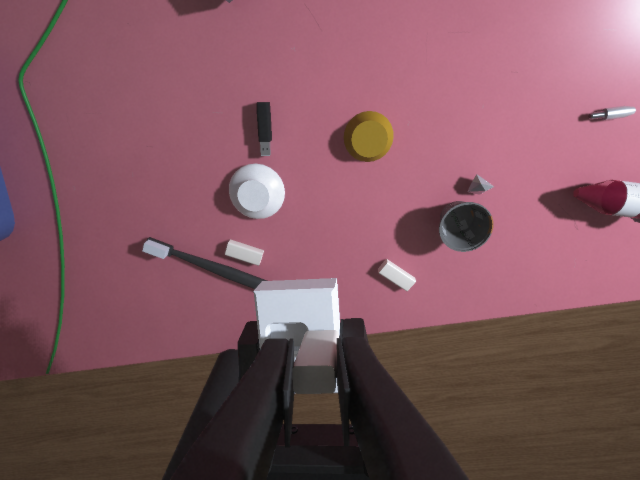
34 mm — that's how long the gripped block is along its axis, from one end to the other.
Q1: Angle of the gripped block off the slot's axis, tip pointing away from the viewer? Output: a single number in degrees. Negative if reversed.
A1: 4.0
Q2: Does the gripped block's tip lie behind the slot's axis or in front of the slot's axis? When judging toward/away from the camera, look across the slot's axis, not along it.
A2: in front
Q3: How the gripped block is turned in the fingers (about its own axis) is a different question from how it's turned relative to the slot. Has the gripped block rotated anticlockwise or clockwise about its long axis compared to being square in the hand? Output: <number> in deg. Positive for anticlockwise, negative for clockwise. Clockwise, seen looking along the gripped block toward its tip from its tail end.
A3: 3.0
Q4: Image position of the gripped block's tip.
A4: (322, 341)
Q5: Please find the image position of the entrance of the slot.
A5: (287, 338)
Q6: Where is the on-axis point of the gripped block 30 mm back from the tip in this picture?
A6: (314, 374)
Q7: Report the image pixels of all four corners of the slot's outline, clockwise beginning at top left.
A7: (266, 324), (306, 323), (308, 351), (269, 352)
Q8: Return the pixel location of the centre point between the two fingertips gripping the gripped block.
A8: (315, 361)
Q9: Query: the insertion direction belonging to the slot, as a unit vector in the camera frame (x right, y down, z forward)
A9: [0.12, -0.18, 0.98]
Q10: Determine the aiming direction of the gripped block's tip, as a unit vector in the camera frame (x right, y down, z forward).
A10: [0.10, -0.11, 0.99]
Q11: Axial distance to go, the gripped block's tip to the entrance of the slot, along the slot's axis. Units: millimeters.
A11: 2.3 mm
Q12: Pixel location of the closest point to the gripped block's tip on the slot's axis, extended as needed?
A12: (286, 340)
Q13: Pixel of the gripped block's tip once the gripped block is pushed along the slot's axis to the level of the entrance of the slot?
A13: (322, 339)
